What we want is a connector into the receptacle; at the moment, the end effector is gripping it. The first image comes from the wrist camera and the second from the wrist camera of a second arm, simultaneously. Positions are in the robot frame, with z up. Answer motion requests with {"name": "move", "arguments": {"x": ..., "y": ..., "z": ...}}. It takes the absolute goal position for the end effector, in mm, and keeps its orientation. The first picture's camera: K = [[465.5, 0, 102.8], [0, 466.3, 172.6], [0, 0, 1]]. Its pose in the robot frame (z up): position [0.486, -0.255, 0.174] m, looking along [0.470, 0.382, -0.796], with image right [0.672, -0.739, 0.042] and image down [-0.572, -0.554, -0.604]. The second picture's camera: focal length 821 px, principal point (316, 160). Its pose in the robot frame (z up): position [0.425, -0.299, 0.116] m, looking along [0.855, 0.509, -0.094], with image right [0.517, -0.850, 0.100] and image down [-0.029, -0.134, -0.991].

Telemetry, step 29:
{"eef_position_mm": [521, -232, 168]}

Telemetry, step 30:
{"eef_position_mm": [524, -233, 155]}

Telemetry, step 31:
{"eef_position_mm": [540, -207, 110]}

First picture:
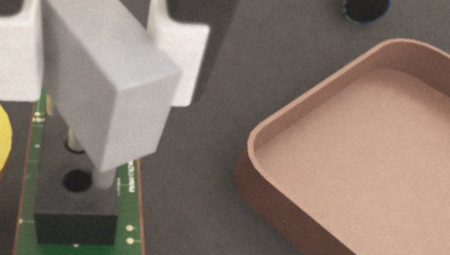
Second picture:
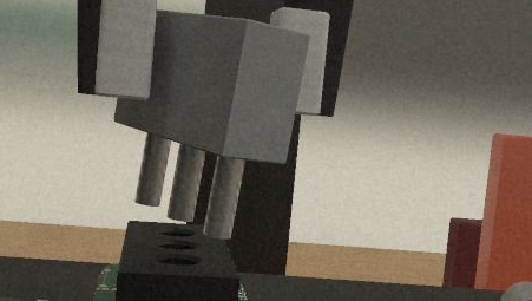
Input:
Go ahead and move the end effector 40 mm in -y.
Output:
{"name": "move", "arguments": {"x": 540, "y": -247, "z": 110}}
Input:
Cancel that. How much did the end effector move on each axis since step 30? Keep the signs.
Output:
[16, 26, -45]
